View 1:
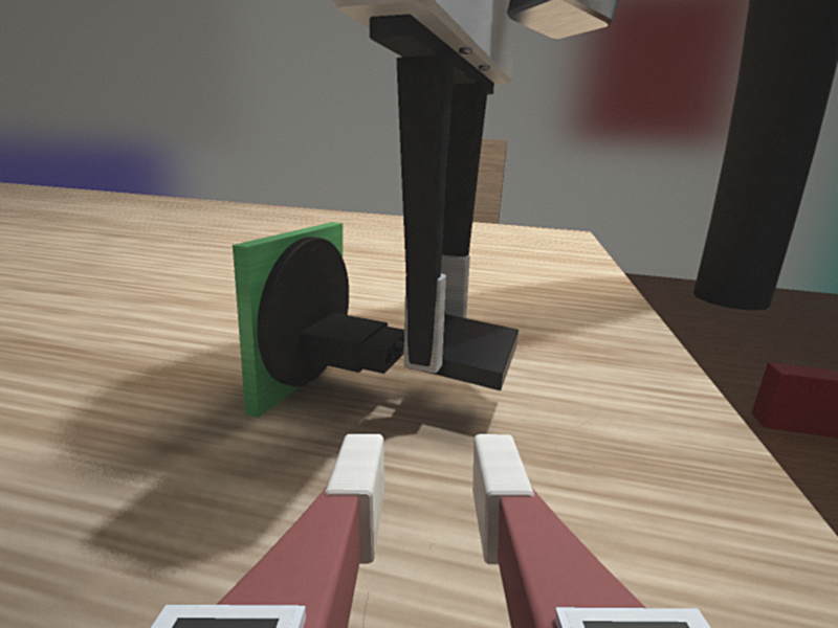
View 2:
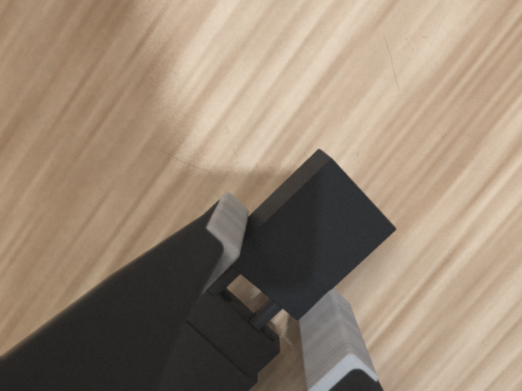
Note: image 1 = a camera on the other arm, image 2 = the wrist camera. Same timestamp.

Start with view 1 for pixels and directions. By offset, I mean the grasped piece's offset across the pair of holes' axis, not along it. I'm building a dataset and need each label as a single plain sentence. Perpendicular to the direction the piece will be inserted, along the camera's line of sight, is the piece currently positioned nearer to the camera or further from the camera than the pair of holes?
It is positioned further from the camera.

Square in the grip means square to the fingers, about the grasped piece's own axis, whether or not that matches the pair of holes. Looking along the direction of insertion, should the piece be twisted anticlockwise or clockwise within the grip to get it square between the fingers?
clockwise

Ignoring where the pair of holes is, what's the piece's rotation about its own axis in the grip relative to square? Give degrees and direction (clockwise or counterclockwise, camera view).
17° counterclockwise

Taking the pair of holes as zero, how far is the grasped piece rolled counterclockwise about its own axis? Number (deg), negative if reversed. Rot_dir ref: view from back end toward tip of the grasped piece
17

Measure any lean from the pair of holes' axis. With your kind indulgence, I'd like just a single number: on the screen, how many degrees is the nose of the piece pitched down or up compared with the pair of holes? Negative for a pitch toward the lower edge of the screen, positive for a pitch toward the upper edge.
+2°

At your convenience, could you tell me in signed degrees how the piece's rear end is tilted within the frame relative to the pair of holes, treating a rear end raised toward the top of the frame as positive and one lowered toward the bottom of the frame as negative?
-2°
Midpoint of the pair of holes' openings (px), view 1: x=396, y=350
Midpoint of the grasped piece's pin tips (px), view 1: x=403, y=334
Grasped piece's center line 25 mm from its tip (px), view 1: x=450, y=345
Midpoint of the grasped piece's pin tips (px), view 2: x=232, y=308
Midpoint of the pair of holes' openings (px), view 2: x=246, y=313
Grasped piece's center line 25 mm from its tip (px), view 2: x=289, y=254
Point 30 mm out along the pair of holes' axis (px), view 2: x=310, y=251
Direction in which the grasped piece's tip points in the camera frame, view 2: [-0.71, 0.69, 0.10]
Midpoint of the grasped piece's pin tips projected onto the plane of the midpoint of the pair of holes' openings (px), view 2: x=231, y=309
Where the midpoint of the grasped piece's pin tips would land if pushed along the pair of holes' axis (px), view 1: x=402, y=334
